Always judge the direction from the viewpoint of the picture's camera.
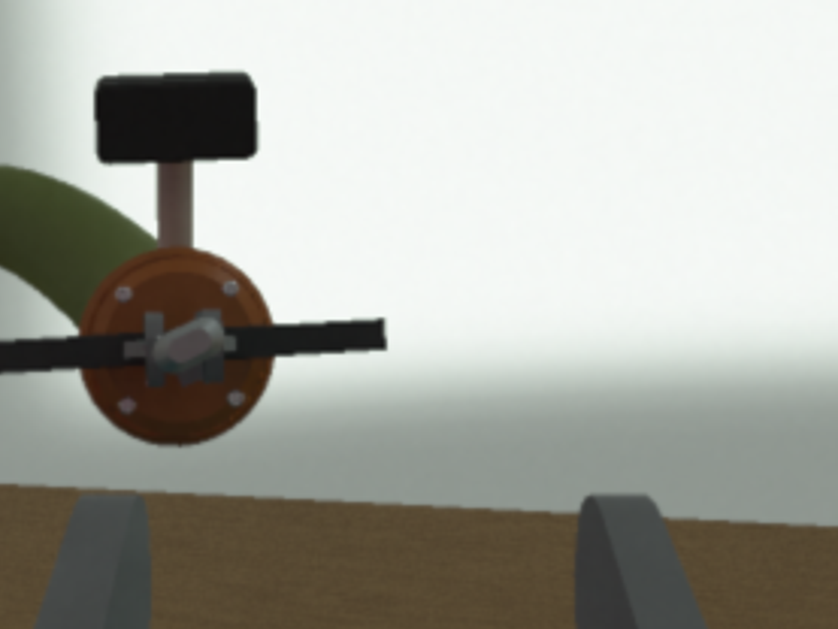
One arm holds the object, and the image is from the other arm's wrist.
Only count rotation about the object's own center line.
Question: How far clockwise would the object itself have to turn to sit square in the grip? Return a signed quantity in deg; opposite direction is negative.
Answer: +23

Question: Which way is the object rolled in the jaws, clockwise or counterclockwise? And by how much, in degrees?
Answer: 23° counterclockwise

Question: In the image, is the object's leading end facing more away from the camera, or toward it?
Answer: toward
